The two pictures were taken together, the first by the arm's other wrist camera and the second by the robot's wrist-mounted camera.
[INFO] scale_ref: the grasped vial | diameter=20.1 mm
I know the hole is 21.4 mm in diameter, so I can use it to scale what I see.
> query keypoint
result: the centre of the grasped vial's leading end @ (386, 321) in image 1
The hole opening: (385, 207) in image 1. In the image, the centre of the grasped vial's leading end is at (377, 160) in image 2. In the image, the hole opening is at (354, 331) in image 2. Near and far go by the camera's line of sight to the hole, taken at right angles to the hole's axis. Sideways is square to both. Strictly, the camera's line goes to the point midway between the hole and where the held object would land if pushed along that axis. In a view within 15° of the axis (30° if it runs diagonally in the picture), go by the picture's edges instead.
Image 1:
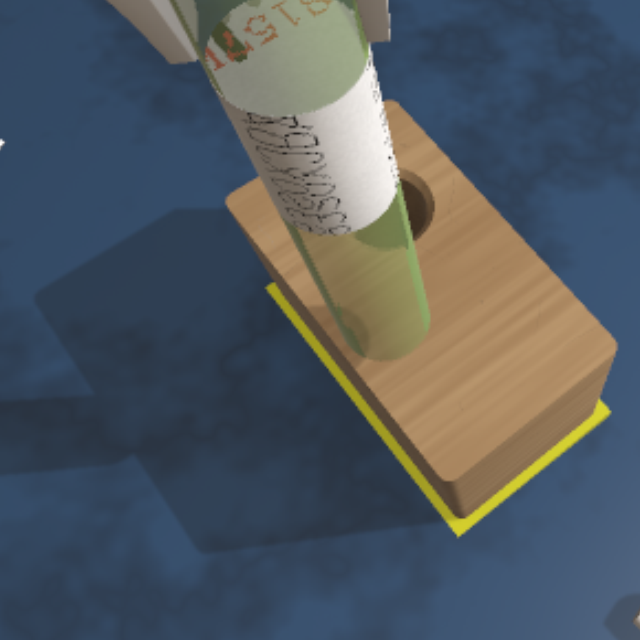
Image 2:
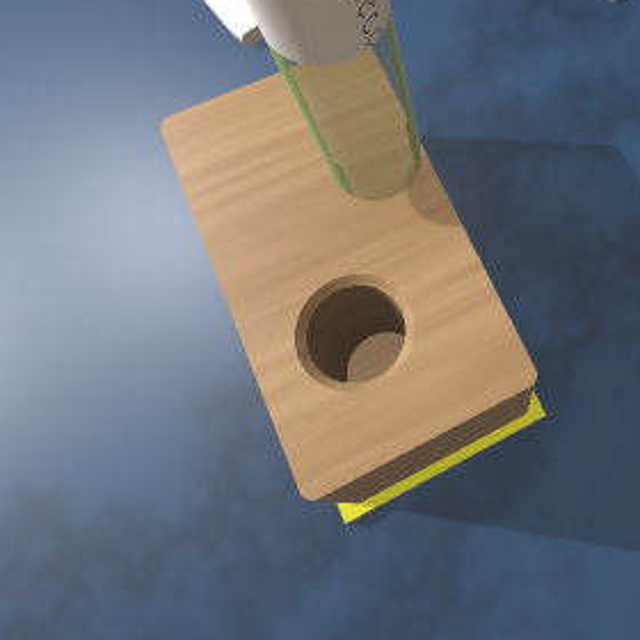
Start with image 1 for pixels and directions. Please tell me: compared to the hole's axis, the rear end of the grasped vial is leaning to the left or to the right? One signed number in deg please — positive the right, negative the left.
0

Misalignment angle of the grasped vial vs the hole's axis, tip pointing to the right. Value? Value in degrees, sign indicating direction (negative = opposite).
0

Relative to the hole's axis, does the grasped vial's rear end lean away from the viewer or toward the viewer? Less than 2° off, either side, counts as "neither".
neither
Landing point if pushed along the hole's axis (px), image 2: (383, 177)
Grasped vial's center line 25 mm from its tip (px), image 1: (368, 272)
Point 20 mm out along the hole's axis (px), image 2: (337, 309)
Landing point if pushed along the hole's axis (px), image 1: (391, 337)
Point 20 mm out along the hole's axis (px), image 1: (372, 162)

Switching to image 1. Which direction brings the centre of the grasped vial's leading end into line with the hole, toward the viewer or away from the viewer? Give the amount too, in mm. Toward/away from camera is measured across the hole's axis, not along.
35.3 mm away
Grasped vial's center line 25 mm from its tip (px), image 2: (358, 107)
